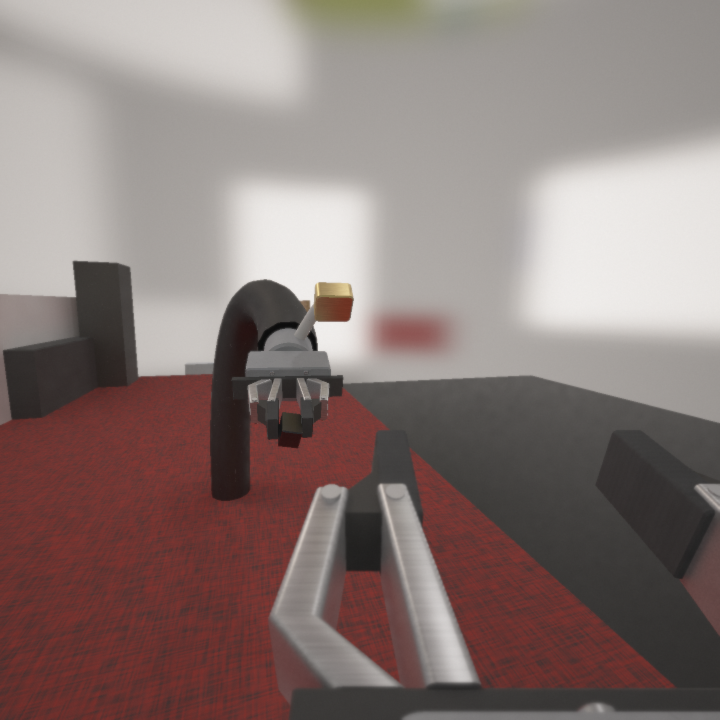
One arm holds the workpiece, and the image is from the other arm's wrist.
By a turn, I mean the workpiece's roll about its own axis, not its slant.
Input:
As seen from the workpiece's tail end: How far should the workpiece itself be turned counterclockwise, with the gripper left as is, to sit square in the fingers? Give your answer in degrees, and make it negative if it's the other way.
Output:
-13
